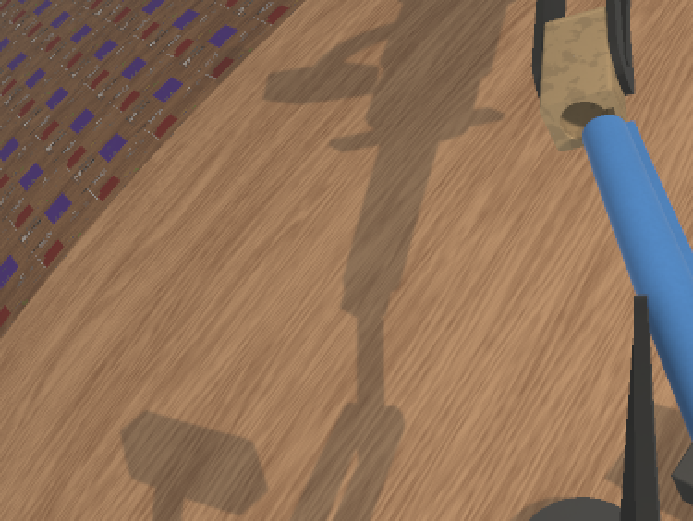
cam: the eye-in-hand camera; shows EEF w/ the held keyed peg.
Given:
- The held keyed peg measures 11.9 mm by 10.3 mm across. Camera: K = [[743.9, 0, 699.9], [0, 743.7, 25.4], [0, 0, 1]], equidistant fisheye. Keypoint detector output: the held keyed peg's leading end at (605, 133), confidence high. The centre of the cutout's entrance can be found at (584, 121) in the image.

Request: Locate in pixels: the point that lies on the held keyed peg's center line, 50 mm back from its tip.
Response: (674, 311)

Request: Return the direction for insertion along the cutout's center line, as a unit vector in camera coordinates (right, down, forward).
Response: [-0.14, -0.52, 0.84]

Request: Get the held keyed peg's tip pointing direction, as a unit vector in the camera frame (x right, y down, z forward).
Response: [-0.33, -0.49, 0.81]

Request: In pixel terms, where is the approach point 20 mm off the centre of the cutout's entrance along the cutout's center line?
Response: (586, 184)

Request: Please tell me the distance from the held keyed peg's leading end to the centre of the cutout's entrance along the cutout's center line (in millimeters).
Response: 5.2 mm

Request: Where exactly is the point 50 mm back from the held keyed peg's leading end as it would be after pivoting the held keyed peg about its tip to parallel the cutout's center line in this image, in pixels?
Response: (618, 323)

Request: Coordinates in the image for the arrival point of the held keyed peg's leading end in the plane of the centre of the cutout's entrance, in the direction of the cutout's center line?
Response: (604, 118)

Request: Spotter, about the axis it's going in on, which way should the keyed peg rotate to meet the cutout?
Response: Counterclockwise

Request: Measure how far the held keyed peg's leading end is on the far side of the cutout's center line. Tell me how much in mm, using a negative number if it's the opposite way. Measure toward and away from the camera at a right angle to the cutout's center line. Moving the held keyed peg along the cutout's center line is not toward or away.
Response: -0.6

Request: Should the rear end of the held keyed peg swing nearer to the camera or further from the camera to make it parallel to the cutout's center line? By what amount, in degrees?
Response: further, 1.4 degrees

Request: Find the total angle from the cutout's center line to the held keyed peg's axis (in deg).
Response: 11.0 degrees
